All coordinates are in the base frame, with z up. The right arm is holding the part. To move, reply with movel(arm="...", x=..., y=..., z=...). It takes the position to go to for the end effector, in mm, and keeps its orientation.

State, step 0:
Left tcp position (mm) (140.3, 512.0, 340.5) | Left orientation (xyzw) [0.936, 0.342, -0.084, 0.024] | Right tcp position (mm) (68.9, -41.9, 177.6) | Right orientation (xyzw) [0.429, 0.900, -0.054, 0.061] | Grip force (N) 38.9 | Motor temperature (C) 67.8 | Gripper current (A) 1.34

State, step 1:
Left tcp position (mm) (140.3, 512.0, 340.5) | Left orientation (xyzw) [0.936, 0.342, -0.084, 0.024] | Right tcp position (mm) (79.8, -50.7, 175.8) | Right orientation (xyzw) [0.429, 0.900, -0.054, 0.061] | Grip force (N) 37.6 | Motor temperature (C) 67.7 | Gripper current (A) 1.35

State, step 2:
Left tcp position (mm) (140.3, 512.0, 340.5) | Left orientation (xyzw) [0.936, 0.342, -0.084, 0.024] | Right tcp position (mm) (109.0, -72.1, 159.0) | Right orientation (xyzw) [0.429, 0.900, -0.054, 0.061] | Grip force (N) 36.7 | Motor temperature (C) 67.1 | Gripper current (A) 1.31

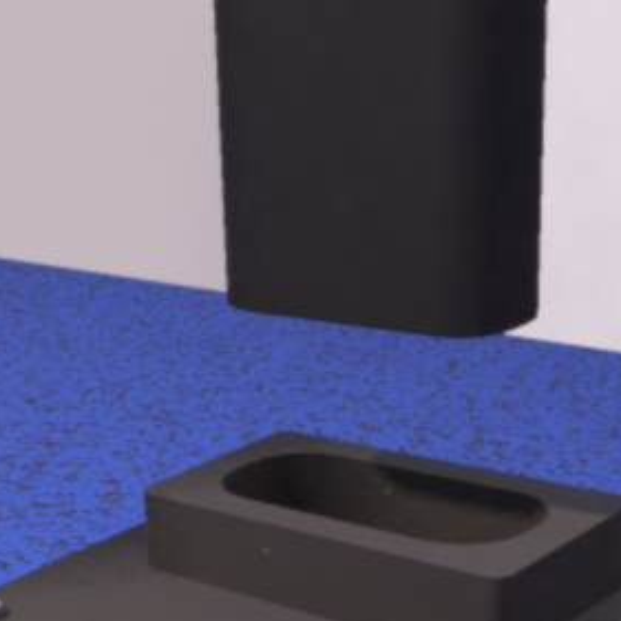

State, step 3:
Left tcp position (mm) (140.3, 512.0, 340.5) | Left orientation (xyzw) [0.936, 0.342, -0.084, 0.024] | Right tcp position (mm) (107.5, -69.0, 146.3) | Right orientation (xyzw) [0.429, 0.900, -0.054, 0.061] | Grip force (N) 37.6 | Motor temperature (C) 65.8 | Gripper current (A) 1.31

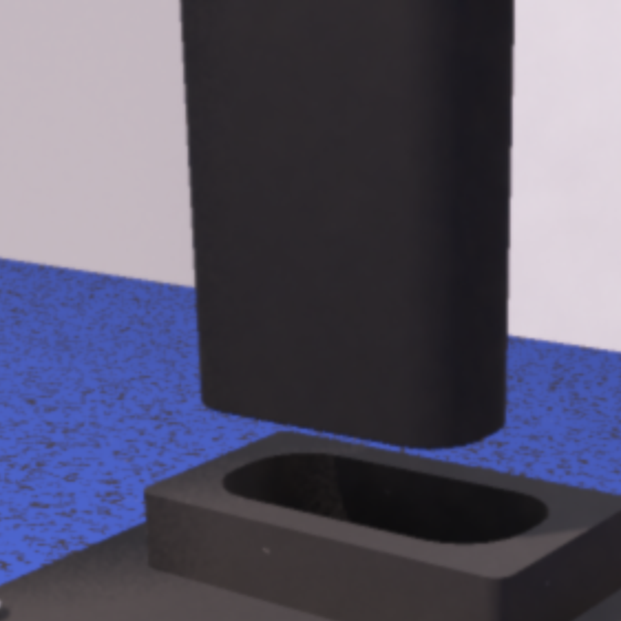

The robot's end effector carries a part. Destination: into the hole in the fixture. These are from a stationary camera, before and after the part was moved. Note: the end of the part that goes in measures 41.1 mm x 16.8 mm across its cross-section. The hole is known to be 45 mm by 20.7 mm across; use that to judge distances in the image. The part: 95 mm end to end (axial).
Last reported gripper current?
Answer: 1.31 A
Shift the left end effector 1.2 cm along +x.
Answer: movel(arm="left", x=152.3, y=512.0, z=340.5)
